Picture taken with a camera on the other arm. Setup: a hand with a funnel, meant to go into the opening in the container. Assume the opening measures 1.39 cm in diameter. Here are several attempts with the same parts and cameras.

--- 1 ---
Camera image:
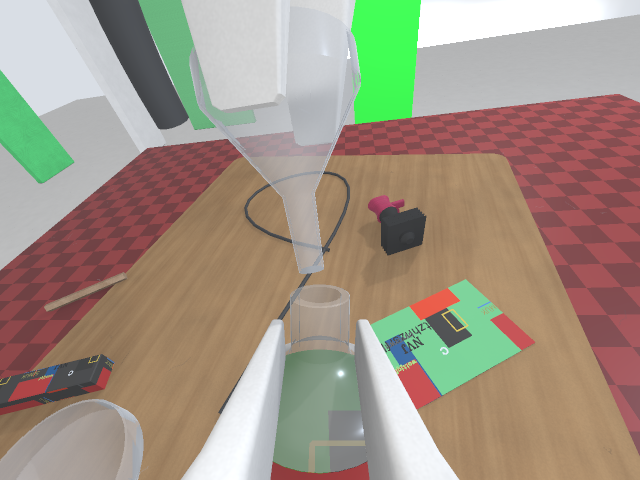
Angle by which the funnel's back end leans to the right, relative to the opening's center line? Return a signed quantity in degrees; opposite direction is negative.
-9

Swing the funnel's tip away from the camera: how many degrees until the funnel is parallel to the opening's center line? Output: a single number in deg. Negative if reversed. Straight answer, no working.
5

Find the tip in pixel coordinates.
[311, 270]

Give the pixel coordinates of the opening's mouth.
[319, 294]

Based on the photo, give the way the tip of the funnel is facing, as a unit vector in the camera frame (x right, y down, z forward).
[0.17, 0.98, 0.10]

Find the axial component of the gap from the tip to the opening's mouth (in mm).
7.1 mm

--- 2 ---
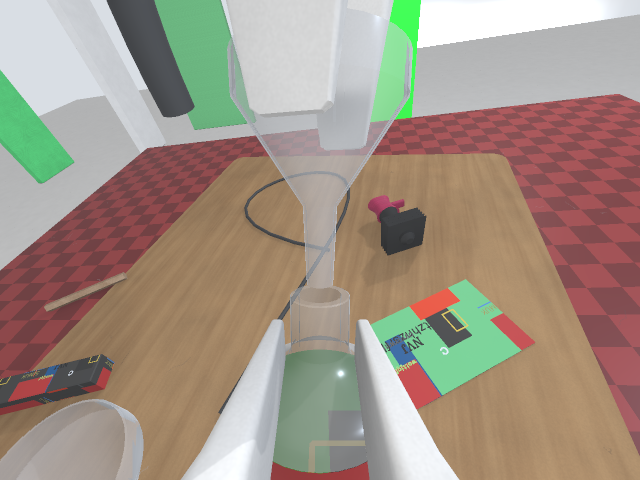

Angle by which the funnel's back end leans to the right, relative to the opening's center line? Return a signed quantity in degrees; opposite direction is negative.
0

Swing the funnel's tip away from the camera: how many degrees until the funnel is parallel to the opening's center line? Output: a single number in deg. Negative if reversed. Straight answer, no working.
0

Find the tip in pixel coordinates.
[319, 283]

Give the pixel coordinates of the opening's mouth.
[319, 294]

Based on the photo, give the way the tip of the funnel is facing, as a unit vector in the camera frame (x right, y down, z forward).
[0.00, 0.98, 0.18]

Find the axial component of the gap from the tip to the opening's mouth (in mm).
3.6 mm
